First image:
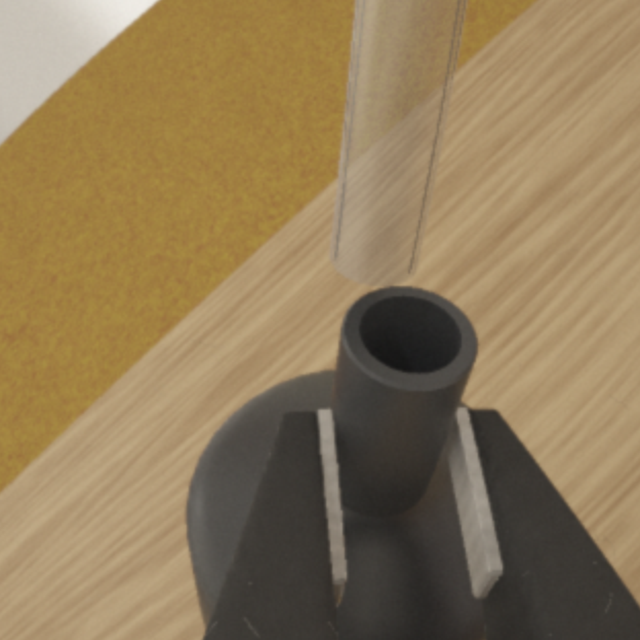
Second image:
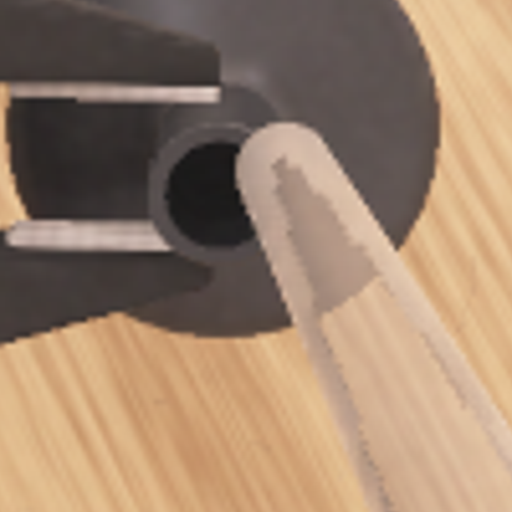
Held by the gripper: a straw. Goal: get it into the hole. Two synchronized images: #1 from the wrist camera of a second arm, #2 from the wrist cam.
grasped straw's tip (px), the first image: (373, 258)
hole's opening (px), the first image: (410, 332)
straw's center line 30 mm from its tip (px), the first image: (409, 17)
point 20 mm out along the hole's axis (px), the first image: (440, 199)
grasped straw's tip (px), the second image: (284, 170)
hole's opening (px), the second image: (219, 195)
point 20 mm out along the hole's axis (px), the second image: (218, 235)
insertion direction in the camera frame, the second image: [0.05, -0.33, 0.94]
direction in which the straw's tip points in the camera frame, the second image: [-0.04, -0.36, 0.93]
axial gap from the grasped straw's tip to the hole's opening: 5.6 mm
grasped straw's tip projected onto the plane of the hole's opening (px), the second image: (282, 160)
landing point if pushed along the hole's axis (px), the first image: (368, 291)

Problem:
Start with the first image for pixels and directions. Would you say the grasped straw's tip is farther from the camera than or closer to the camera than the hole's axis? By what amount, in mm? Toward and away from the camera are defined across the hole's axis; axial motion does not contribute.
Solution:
farther, 5.5 mm

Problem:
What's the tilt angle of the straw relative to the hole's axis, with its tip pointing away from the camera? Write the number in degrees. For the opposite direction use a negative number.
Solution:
-6

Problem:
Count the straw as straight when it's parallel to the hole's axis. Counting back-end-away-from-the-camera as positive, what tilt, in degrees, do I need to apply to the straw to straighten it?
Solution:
-6 degrees
